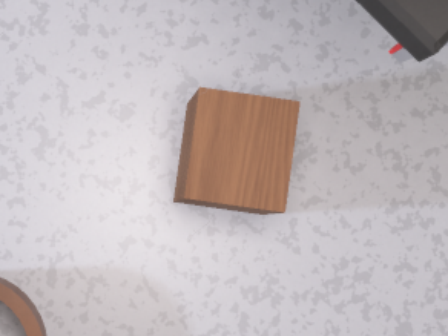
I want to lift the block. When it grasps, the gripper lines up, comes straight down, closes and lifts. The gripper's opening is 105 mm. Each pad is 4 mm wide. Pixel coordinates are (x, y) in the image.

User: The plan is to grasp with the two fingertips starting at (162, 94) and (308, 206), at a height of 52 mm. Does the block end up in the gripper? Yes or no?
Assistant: Yes
